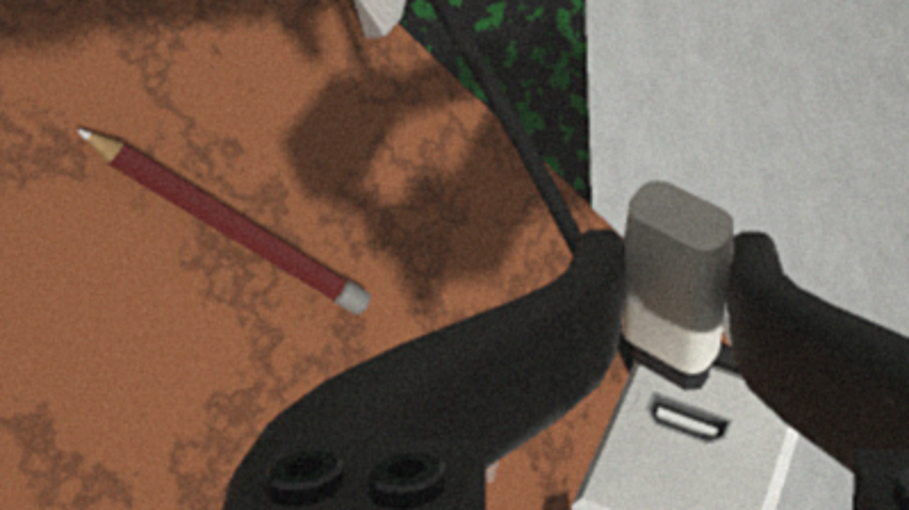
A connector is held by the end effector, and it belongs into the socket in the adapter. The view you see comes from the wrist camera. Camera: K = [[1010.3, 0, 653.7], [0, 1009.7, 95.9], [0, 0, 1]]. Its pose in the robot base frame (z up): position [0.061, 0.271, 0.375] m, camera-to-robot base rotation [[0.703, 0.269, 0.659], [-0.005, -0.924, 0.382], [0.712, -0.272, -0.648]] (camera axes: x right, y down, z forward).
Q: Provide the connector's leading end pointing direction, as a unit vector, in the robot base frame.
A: [0.61, -0.42, -0.67]

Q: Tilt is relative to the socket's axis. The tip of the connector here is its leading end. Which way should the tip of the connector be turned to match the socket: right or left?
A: Right

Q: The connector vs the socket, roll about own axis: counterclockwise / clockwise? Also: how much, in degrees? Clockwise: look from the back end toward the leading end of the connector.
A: clockwise, 10.8 degrees

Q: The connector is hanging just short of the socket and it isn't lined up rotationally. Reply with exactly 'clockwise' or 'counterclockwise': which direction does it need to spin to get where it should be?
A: counterclockwise

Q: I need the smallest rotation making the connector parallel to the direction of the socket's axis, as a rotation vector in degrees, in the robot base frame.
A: [3, -3, 5]

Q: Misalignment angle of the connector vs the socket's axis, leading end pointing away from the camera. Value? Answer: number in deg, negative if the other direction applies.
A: -6.0

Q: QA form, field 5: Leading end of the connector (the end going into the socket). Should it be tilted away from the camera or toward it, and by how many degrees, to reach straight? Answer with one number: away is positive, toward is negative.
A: 6.0°

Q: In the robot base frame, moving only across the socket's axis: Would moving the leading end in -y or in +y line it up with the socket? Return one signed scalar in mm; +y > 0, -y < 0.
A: -2.4

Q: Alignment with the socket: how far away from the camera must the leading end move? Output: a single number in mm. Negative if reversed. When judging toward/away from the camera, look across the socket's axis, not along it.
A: -2.5

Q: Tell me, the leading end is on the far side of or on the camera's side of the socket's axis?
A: far side

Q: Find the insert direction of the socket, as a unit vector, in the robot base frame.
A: [0.68, -0.33, -0.66]

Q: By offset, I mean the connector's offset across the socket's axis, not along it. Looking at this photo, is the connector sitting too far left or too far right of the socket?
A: It's sitting too far left.

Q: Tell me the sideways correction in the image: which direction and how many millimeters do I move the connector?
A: Right, 3.5 mm

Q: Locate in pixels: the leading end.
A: (667, 368)

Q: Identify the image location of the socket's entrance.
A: (686, 419)

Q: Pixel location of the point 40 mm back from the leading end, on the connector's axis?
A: (680, 214)

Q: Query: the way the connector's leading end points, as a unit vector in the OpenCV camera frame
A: [-0.04, 0.74, 0.67]

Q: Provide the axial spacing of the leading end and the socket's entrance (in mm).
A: 15.1 mm

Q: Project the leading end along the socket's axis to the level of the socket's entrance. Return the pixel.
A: (667, 406)

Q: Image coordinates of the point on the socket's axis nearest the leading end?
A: (687, 382)
